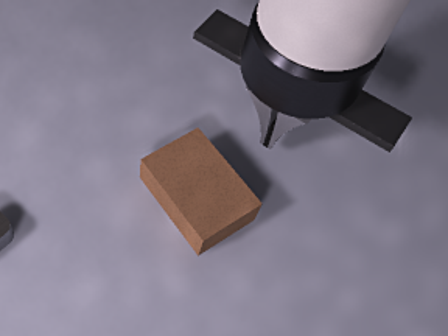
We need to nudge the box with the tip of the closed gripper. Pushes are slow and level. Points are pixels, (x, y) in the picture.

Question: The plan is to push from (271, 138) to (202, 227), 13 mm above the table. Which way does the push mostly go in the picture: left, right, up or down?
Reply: down

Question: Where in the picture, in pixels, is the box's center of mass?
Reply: (198, 189)

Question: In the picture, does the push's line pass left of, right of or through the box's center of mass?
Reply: Right of it

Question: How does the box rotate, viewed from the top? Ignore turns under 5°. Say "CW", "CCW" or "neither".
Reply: CW
